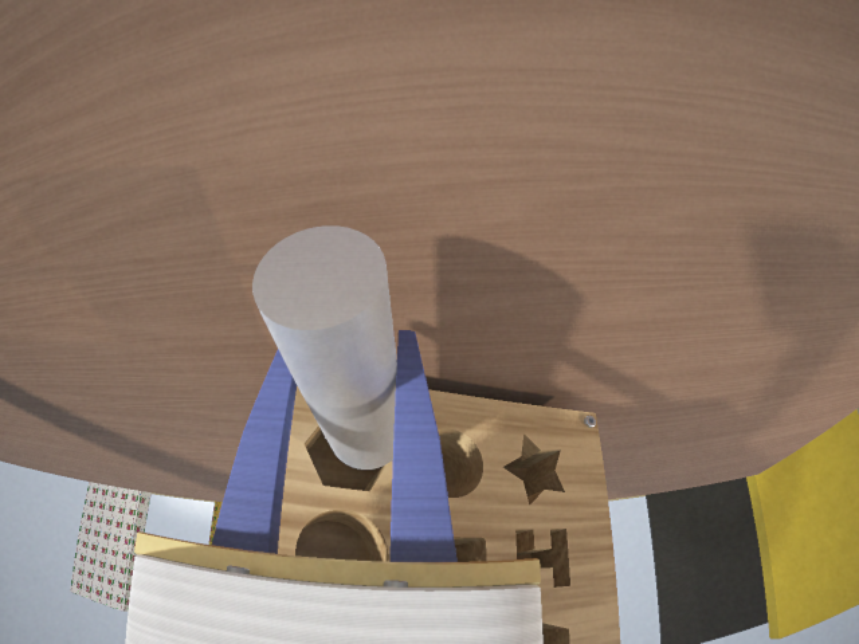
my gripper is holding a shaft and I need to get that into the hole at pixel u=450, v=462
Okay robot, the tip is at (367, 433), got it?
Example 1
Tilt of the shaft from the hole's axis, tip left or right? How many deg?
Right, 20 degrees

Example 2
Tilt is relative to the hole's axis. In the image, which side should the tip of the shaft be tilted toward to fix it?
Left

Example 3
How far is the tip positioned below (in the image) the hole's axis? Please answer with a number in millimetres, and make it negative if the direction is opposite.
-6

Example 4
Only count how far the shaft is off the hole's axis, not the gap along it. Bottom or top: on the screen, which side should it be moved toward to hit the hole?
bottom

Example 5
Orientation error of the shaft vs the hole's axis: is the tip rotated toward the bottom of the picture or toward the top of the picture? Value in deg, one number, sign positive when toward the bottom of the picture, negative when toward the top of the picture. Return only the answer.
1
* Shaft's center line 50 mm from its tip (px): (346, 369)
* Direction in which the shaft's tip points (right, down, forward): [0.00, 0.57, 0.82]
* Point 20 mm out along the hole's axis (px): (470, 448)
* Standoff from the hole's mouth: 5 mm
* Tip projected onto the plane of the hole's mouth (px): (364, 437)
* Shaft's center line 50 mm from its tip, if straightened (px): (406, 377)
